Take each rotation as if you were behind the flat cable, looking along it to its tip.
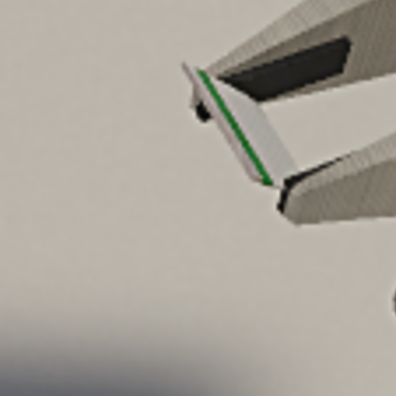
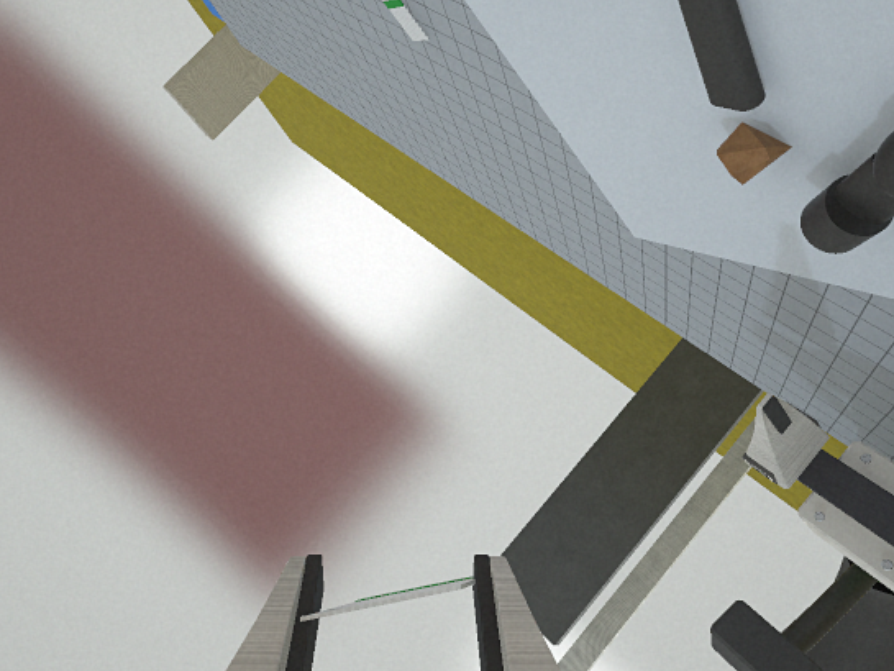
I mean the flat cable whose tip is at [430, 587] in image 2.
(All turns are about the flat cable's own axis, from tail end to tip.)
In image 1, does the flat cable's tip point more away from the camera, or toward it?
Toward

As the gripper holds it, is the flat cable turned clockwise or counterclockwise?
Counterclockwise
